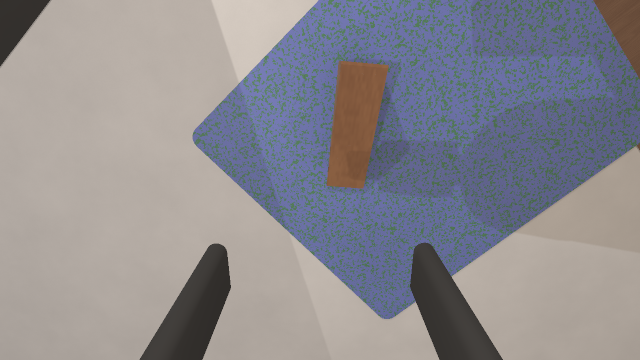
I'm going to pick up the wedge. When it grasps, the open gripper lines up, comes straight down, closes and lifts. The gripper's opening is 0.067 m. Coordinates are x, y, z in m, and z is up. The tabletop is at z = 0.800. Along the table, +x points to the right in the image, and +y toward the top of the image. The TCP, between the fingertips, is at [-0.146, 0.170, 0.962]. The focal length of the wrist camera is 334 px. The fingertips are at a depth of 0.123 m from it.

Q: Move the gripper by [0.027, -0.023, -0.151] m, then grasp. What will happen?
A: A finger catches its edge, and pushes it aside.

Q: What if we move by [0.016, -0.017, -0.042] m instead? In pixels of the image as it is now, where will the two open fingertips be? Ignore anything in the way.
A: [285, 249] and [418, 248]

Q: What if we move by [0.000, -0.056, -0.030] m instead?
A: [253, 329] and [385, 329]

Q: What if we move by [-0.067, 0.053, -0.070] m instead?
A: [125, 101] and [255, 101]

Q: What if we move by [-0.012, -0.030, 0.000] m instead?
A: [206, 333] and [375, 333]

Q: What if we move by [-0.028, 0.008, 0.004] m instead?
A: [142, 256] and [335, 255]

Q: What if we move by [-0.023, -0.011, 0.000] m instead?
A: [171, 294] and [348, 293]
